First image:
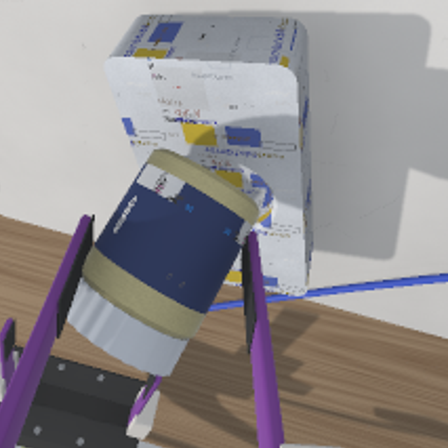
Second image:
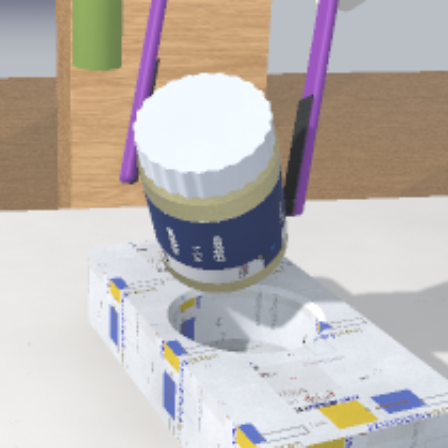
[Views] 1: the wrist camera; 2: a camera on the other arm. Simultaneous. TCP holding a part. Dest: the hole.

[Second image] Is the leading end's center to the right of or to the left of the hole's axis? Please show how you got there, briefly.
Leading end at (224, 243), hole at (246, 315)
Gap along the axis ≈ 14.5 mm
Pushed straight in, it lands at (222, 279)
Its miss has a component of 26.4 px to the left
Scale that way ≈ 2.76 px/mm
Offset = 26.4 / 2.76 = 9.6 mm
So: left
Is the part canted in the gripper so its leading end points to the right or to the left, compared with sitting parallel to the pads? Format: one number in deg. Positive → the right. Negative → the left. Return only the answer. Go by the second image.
25
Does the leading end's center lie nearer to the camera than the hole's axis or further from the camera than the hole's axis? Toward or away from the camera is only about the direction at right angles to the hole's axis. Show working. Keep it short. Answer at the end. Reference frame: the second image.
The second image: leading end at (224, 243), hole at (246, 315)
The first image: leading end at (208, 178), hole at (216, 196)
Let g be the gap along the axis, d the offset away from the second image's camera, and s the offset to the right in the second image
s ≈ -9.6 mm
In the second image it looks 25.9 mm out along the axis: 0.9 g + 0.43 d + 0.01 s = 25.9
In the first image it looks -5.7 mm out along the axis: 0.82 g - 0.56 d + 0.08 s = -5.7
Solving: g = 14.5 mm, d = 30.1 mm
So: further
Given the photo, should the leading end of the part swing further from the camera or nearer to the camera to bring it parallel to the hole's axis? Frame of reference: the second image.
nearer
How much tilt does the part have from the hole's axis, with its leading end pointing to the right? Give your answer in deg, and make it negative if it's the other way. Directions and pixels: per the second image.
8
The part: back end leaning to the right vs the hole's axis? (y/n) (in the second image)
no
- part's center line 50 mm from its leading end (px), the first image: (137, 300)
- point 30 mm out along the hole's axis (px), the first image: (197, 255)
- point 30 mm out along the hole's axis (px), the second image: (251, 235)
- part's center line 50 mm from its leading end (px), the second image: (207, 150)
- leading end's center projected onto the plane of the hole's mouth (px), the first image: (217, 150)
